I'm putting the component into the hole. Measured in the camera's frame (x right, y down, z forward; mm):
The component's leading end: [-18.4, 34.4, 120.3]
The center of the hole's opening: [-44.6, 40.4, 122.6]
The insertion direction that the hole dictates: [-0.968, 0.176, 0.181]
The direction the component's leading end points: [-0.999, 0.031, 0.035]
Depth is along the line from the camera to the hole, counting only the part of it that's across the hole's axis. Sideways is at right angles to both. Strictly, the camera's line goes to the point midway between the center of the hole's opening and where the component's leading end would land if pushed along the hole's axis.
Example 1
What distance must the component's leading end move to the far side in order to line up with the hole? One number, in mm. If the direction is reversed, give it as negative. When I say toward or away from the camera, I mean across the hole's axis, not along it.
-2.2

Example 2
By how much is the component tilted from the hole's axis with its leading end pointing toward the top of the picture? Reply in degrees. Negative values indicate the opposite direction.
+6

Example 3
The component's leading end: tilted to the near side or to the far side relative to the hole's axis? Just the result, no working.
Near side

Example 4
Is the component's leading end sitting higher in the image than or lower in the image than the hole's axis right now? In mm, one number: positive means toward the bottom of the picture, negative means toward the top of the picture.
-1.8
